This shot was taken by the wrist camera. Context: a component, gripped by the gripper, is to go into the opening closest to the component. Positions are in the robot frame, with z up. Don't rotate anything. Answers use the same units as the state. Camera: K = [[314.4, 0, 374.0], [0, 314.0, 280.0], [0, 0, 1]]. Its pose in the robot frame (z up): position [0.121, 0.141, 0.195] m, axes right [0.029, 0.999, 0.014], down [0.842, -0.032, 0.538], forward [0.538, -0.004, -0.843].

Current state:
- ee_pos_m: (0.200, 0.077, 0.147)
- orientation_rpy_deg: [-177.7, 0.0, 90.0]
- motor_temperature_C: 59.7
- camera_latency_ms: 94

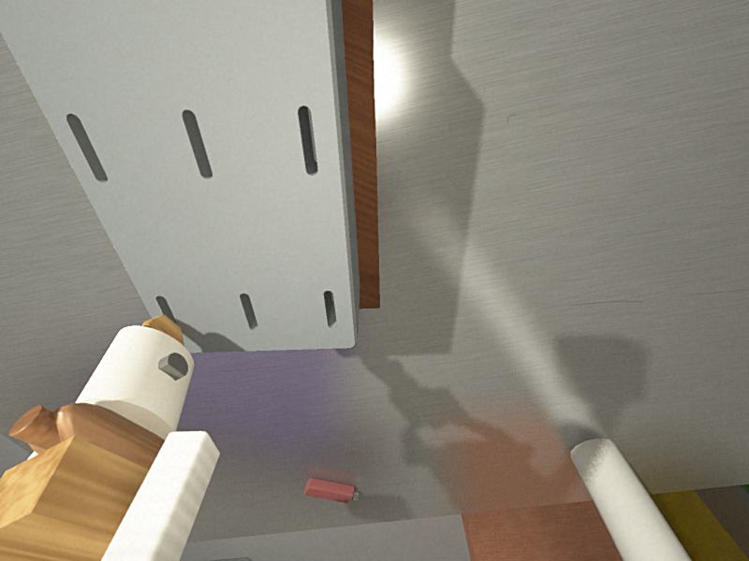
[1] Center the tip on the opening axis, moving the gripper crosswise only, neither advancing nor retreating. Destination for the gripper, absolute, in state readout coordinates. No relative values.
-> (0.197, 0.077, 0.147)
